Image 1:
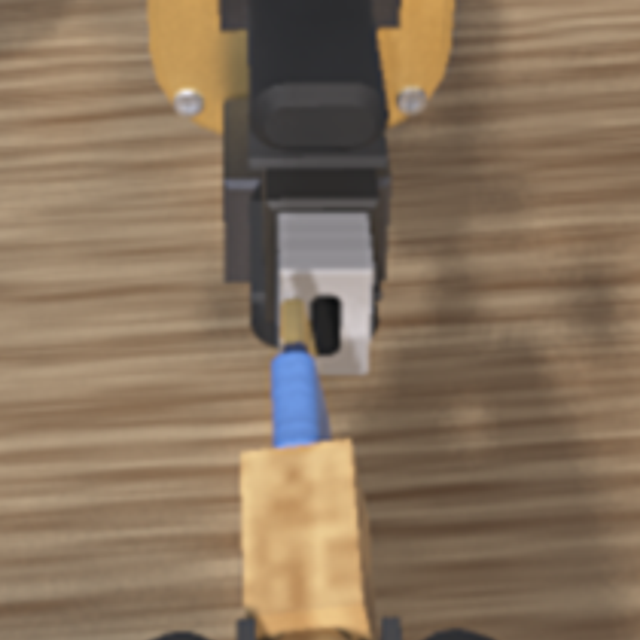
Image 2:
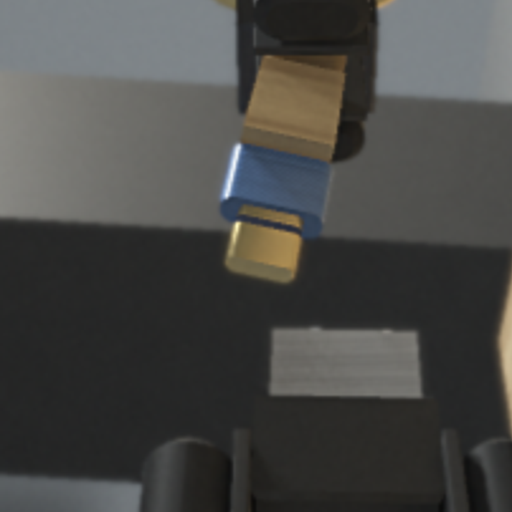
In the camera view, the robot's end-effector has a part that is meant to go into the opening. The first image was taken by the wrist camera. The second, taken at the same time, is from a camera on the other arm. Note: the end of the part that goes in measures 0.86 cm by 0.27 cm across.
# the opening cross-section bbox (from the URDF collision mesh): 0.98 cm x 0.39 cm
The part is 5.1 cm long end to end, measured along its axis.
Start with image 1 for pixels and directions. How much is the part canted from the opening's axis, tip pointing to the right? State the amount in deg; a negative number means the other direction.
-0.1
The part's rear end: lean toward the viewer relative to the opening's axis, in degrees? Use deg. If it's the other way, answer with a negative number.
-6.1
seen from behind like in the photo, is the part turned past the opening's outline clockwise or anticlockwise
anticlockwise
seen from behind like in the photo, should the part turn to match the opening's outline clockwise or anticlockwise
clockwise
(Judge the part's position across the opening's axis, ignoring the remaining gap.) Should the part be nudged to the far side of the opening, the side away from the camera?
Yes
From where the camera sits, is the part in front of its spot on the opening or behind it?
in front
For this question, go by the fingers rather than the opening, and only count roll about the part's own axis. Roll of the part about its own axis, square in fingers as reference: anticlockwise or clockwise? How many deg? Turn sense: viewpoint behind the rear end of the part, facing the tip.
10.0° anticlockwise
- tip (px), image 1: (297, 323)
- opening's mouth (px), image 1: (325, 325)
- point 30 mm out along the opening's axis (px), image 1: (339, 529)
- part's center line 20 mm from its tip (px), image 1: (305, 479)
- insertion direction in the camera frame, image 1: [0.00, -0.59, 0.81]
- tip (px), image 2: (259, 269)
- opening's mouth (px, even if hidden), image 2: (343, 359)
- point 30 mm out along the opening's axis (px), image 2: (341, 192)
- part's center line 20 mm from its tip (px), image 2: (281, 167)
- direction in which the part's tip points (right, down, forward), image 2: [-0.13, 0.56, -0.82]
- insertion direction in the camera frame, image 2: [-0.02, 0.57, -0.82]
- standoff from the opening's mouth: 0.011 m
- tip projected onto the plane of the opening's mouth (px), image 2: (255, 335)
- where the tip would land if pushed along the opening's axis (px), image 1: (294, 258)
